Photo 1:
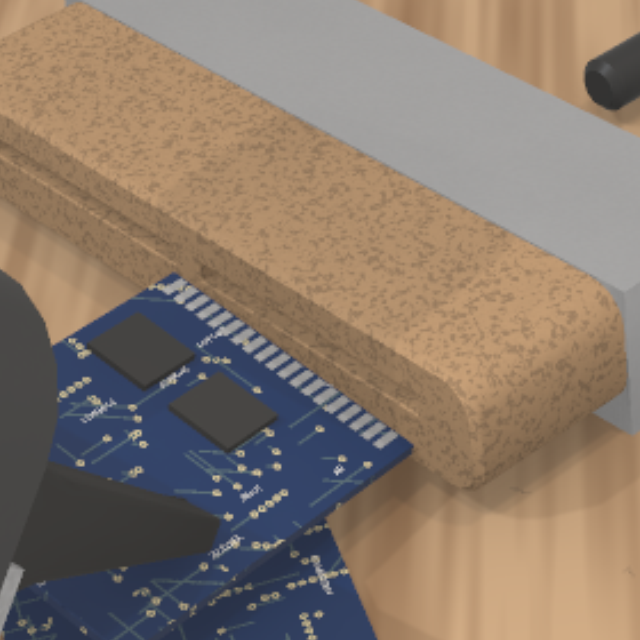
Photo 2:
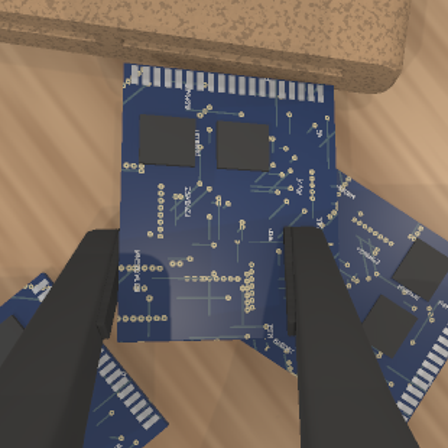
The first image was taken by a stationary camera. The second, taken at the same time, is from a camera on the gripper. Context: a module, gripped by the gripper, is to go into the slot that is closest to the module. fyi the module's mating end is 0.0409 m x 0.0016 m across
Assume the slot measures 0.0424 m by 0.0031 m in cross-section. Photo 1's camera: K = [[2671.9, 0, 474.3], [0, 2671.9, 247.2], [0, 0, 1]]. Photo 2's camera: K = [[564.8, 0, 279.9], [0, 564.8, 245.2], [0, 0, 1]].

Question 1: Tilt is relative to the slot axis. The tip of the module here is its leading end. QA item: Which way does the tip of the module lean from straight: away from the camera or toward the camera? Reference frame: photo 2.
The tip leans 6.3° away from the camera.

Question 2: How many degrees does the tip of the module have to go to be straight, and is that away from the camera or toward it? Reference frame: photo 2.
6.3°, toward the camera

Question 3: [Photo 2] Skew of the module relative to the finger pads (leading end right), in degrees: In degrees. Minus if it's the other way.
0.0

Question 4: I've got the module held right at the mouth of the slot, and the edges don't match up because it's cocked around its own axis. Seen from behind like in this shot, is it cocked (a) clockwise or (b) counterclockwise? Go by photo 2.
a

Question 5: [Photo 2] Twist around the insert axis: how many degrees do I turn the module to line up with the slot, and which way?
14.6°, counterclockwise

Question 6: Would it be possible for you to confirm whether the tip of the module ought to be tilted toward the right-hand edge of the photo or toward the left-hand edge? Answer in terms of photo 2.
It ought to be tilted toward the right-hand edge.

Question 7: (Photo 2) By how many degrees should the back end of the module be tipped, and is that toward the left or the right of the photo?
7.9°, toward the left.

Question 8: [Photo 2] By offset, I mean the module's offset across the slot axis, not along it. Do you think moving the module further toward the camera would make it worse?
No

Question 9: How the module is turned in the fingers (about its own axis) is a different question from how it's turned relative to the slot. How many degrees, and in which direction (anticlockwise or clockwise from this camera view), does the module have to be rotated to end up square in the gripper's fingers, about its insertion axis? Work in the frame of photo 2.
14.4°, anticlockwise

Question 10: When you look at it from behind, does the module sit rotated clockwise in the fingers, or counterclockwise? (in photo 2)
clockwise
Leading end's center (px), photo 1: [291, 360]
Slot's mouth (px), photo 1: [303, 335]
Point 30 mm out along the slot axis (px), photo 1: [113, 449]
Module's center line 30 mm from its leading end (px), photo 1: [123, 472]
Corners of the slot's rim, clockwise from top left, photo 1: [197, 261], [414, 394], [416, 414], [200, 280]
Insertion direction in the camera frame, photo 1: [0.73, -0.44, 0.53]
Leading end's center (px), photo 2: [233, 75]
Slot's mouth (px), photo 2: [232, 57]
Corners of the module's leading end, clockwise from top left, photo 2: [124, 62], [332, 84], [330, 87], [124, 66]
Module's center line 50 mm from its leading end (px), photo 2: [234, 337]
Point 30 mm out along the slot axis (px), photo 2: [209, 213]
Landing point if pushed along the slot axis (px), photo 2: [235, 62]
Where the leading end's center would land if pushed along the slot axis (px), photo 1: [307, 350]
